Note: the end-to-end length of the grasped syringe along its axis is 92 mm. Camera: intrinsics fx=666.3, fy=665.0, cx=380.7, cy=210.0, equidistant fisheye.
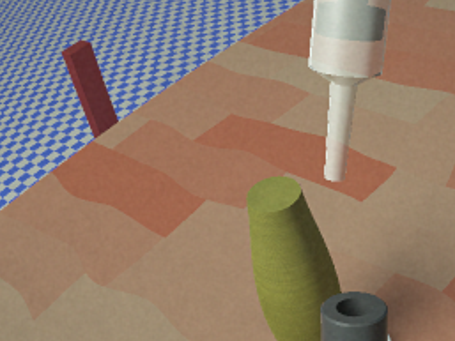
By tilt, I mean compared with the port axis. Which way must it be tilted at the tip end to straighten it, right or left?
right
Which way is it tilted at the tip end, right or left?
left
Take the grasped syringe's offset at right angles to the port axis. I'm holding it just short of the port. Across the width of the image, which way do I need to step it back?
To the right.
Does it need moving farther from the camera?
No.
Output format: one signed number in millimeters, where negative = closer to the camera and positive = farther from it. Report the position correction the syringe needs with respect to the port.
-33.0
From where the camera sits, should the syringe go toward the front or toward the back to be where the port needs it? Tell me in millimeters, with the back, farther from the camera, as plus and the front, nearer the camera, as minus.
-33.0 mm
